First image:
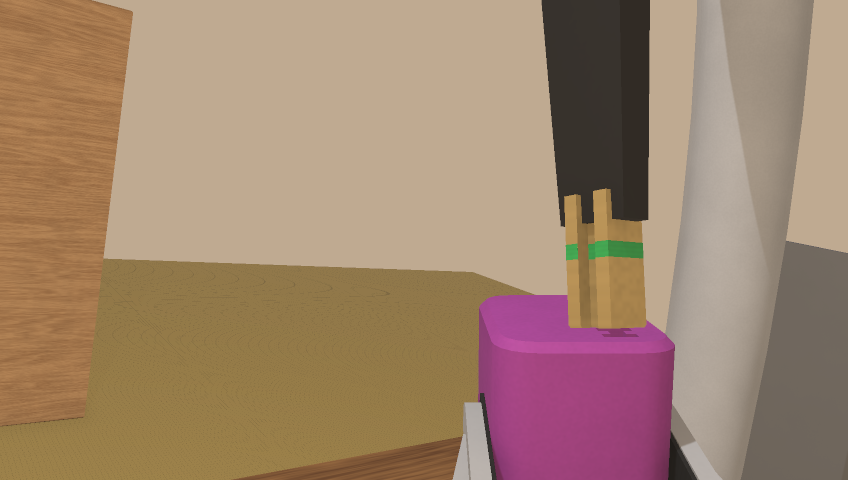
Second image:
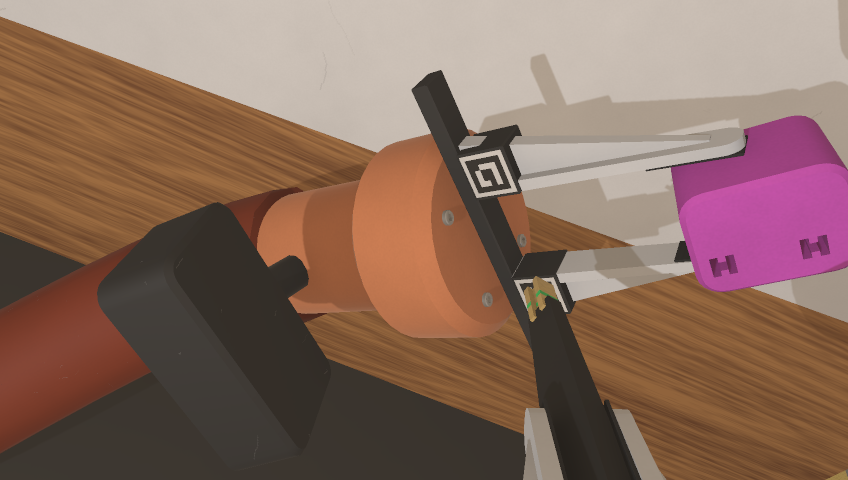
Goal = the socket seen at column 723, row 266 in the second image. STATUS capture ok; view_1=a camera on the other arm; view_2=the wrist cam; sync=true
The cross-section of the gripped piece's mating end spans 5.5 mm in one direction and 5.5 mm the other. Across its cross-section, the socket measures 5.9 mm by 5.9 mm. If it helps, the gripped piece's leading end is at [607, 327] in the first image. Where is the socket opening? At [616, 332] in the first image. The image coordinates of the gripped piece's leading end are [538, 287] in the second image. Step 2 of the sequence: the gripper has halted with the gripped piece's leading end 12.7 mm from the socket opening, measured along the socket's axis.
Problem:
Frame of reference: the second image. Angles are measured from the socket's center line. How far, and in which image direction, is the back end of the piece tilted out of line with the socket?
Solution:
13° to the right
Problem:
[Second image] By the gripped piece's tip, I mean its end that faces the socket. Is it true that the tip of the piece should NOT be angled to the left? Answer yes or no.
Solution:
yes
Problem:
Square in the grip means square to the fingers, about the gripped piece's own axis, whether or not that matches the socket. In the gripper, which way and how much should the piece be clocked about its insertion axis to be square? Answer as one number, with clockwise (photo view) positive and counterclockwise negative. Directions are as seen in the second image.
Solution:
-30°
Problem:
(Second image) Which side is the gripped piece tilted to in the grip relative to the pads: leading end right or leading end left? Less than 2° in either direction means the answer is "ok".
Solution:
ok
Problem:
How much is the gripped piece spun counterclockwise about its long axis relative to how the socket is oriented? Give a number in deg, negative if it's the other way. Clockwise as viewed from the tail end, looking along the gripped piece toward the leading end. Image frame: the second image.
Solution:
35
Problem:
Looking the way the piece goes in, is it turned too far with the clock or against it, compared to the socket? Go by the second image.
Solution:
Against it
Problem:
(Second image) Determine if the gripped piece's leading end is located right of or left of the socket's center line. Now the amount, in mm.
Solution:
left, 46.2 mm
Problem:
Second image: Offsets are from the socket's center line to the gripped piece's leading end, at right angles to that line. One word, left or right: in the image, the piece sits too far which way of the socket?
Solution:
left
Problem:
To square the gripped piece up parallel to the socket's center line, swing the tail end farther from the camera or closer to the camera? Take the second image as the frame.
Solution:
farther
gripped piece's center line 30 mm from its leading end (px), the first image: [596, 48]
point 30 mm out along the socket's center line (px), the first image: [623, 157]
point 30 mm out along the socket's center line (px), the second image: [742, 343]
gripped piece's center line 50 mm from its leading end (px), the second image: [573, 422]
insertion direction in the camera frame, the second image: [0.23, -0.54, 0.81]
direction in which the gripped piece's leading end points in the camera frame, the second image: [0.02, -0.46, 0.89]
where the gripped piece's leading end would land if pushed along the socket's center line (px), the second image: [542, 260]
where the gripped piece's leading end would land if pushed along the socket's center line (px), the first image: [602, 444]
